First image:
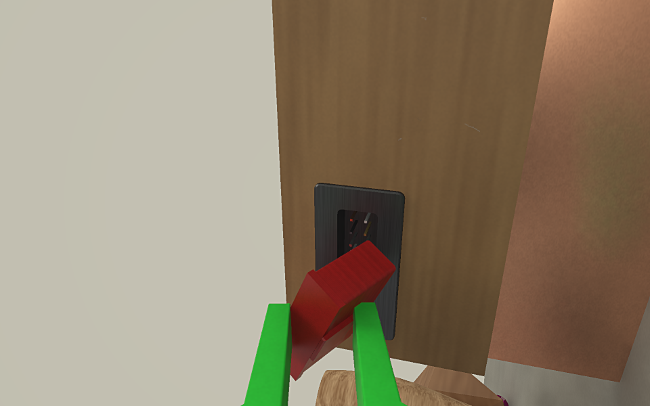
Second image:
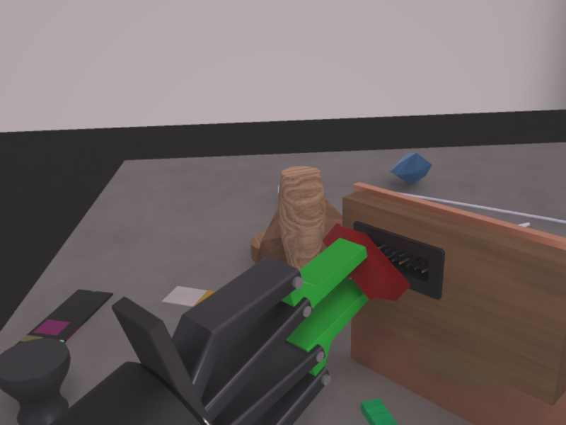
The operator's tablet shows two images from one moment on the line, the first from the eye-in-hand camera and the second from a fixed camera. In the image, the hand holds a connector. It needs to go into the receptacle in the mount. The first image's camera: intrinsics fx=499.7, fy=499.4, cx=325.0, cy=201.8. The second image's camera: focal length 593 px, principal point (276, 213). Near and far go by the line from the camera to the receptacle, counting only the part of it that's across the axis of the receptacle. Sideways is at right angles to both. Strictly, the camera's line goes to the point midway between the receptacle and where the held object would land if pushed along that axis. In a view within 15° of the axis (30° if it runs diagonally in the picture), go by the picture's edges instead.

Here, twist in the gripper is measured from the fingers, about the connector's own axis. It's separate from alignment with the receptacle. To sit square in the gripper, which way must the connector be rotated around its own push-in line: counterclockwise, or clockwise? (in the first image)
It must be rotated counterclockwise, by 25 degrees.
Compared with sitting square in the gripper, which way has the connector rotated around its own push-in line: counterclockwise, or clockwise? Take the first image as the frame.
It has rotated clockwise, by 25 degrees.
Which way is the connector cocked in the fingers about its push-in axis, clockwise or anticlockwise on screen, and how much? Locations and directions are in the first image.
clockwise, 25°
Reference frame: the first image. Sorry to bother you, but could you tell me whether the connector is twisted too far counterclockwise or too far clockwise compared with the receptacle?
Clockwise
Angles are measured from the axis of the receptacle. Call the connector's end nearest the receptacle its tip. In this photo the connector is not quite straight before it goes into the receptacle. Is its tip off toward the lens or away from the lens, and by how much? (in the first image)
Toward the lens, 9°
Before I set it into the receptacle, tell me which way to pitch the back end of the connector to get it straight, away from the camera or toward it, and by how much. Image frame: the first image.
Toward the camera by 9°
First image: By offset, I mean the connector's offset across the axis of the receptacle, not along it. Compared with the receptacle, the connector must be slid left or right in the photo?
Left
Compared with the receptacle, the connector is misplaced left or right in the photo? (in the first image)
Right
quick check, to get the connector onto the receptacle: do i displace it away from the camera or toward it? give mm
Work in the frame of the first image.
toward the camera, 2.7 mm
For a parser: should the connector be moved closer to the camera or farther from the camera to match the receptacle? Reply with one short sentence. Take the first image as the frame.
It should be moved closer to the camera.
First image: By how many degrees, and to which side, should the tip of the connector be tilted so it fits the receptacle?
26° to the left
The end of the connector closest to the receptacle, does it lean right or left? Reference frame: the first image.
It leans right.
